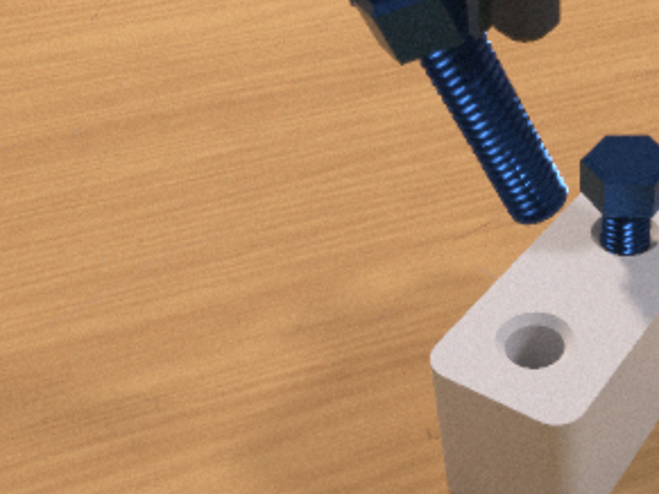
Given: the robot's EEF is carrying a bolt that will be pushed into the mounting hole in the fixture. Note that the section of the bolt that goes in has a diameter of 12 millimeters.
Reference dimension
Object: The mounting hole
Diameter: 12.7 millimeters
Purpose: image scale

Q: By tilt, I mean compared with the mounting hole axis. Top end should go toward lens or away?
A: away
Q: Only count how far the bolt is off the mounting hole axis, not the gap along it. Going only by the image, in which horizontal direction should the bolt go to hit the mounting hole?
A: Leftward
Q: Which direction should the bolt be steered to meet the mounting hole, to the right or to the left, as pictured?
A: It should be steered to the left.
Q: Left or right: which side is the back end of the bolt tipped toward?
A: Left
